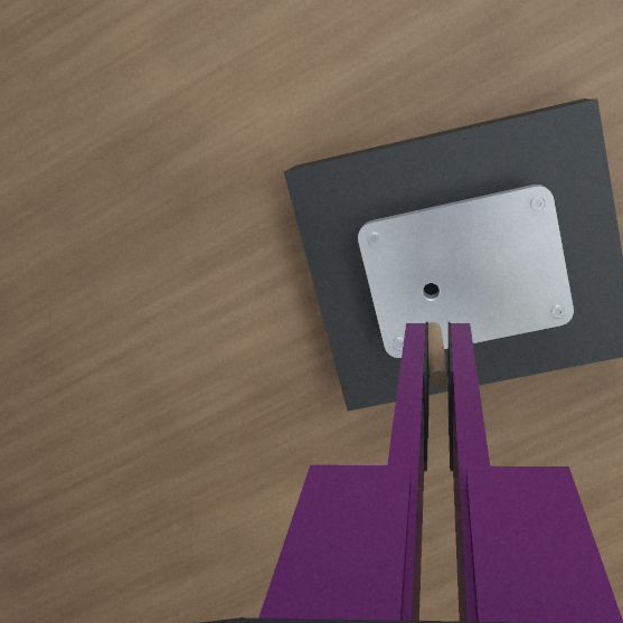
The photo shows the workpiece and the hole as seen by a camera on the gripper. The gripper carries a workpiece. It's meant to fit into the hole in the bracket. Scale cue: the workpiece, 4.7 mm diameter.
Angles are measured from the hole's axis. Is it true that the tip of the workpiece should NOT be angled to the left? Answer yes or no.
yes

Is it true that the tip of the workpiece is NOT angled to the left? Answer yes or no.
no

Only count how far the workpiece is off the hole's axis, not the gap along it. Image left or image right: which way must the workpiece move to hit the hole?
Image left
